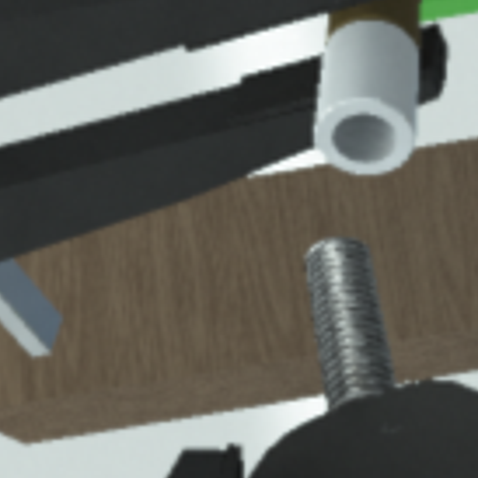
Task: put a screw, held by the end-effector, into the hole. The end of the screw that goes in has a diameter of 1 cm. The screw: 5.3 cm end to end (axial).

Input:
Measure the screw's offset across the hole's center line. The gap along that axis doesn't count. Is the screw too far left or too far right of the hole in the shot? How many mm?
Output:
Left, 3 mm
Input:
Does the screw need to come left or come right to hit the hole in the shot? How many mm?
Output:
Right, 3 mm
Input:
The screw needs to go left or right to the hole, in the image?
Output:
Right
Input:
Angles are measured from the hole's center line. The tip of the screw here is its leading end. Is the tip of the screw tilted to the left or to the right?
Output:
The tip is tilted to the left.
